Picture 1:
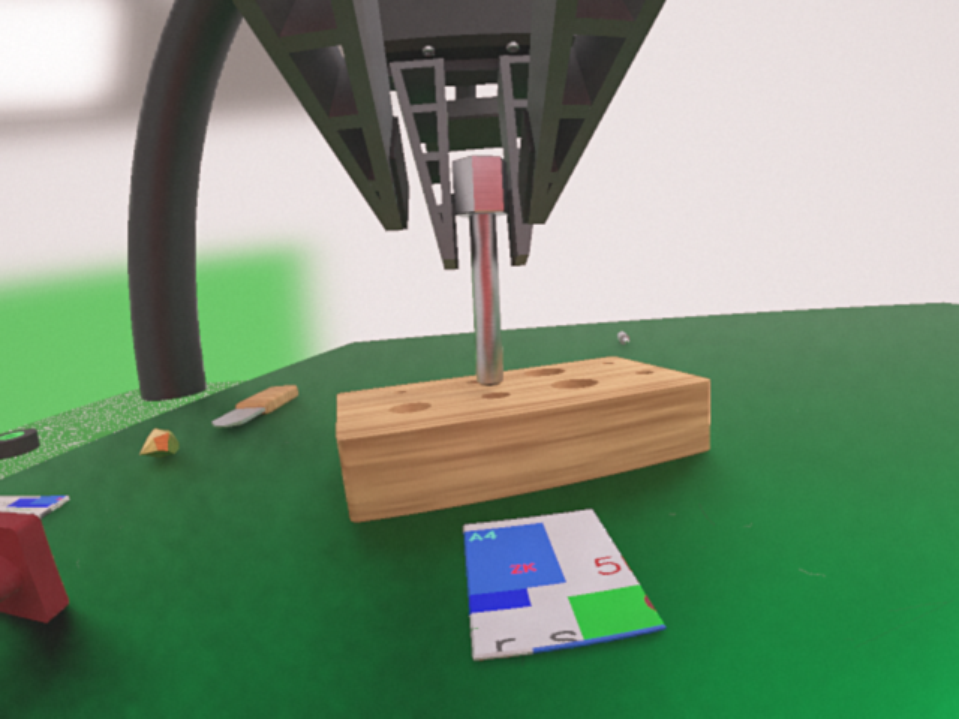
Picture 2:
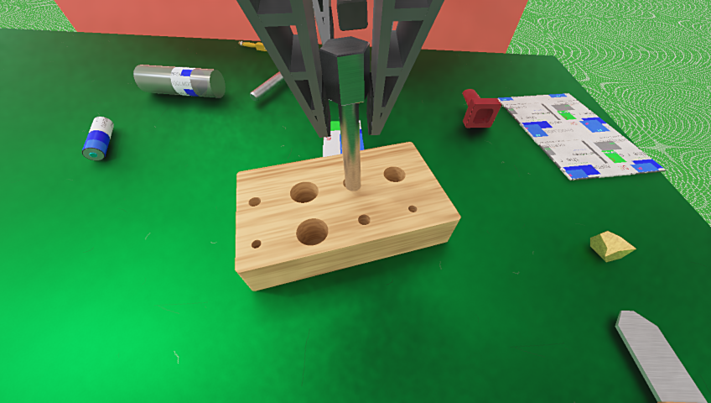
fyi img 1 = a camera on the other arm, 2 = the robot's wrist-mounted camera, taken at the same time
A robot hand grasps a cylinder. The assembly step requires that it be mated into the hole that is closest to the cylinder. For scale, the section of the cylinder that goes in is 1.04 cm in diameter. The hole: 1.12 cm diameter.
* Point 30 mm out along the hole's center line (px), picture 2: (350, 148)
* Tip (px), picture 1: (490, 384)
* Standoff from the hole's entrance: 3.2 mm

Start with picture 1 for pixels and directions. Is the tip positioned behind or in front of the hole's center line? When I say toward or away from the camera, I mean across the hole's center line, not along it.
Behind

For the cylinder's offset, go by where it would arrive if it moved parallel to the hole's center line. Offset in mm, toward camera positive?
-6.5 mm
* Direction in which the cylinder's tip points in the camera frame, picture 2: [0.04, 0.63, 0.77]
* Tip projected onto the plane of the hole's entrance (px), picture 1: (490, 392)
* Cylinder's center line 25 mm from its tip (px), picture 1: (487, 318)

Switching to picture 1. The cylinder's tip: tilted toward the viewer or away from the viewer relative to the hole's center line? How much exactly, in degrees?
0°
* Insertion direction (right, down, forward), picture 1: [0.09, 0.99, 0.14]

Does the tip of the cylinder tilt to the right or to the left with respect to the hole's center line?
Left

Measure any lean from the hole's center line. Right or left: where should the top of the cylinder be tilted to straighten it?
left
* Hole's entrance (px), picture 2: (350, 182)
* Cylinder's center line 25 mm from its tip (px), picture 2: (351, 157)
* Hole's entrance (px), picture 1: (495, 395)
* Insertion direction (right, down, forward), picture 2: [-0.01, 0.63, 0.78]
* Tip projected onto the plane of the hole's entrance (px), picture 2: (353, 189)
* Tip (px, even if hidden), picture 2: (353, 186)
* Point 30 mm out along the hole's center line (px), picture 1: (488, 314)

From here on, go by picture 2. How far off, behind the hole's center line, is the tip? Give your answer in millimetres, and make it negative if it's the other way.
-6.5

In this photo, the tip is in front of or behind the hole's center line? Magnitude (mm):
6.5 mm in front

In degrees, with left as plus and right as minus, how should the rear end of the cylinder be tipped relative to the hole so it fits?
-2°

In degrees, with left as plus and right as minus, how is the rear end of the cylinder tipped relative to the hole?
+2°
